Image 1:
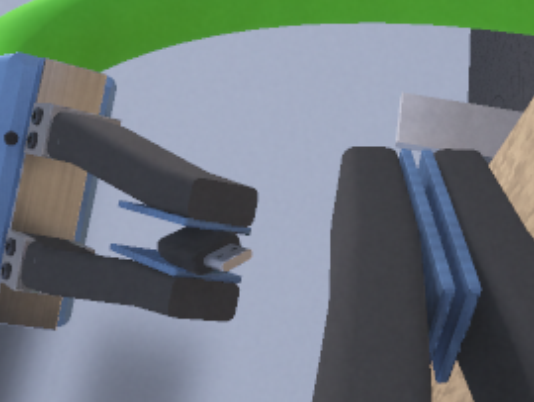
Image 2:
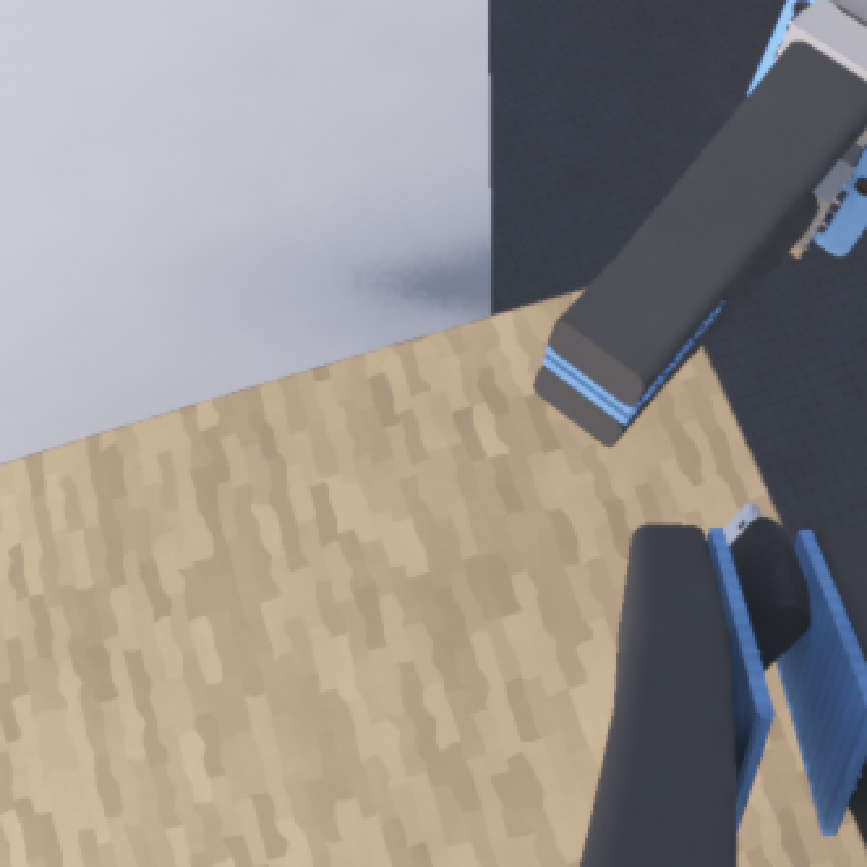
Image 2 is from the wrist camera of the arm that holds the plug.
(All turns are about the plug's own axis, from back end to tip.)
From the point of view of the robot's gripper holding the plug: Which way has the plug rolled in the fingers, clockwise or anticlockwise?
Clockwise
